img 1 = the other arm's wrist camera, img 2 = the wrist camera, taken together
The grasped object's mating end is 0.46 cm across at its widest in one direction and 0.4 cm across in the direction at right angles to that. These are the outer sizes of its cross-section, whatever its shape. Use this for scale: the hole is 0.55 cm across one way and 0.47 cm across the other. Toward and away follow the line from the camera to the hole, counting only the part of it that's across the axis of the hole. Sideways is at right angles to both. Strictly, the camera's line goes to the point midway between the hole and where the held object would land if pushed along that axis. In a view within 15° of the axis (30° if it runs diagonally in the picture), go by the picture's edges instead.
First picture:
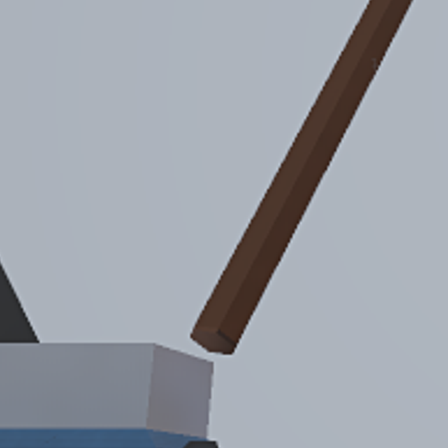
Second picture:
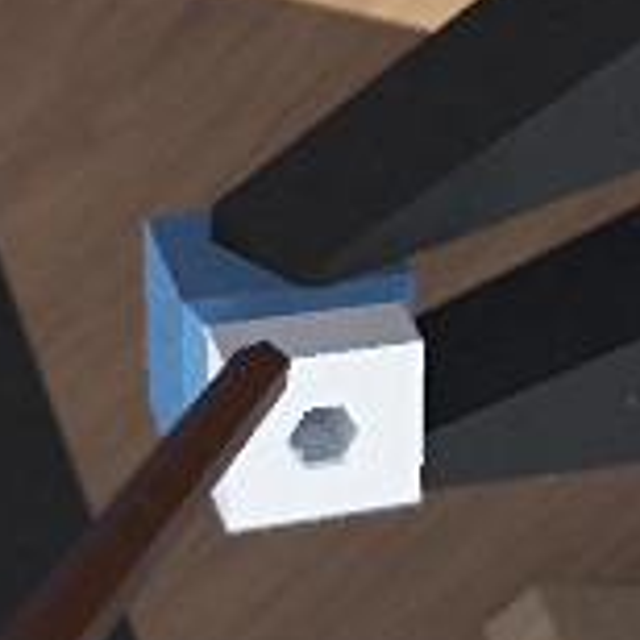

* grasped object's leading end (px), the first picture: [212, 342]
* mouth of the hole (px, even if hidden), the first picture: [102, 353]
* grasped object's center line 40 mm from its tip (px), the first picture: [378, 24]
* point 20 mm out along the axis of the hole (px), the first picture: [128, 120]
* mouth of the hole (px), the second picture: [325, 436]
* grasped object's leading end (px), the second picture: [262, 368]
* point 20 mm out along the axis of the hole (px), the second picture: [399, 585]
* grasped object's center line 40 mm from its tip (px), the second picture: [103, 572]
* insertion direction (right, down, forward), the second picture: [-0.39, -0.41, 0.83]
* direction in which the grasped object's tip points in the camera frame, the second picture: [0.04, -0.20, 0.98]
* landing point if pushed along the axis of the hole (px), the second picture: [258, 358]
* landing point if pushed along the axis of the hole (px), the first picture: [210, 359]

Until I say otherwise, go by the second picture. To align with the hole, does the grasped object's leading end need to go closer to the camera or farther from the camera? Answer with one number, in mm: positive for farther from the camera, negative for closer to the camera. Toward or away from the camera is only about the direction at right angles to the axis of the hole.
8.7

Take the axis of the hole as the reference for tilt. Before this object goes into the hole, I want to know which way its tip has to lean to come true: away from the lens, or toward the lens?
Toward the lens

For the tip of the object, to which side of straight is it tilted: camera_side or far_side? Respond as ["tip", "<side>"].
["tip", "far_side"]

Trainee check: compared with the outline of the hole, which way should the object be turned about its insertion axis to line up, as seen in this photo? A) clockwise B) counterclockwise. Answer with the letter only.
A

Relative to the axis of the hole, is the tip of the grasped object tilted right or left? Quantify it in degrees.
right, 19 degrees

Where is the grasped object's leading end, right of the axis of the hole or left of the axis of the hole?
left

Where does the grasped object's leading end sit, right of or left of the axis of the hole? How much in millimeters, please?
left, 1.9 mm

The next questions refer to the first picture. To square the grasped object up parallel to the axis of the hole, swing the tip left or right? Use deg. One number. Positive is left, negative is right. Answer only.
-21

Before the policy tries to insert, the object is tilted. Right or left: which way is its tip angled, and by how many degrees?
Left, 21 degrees
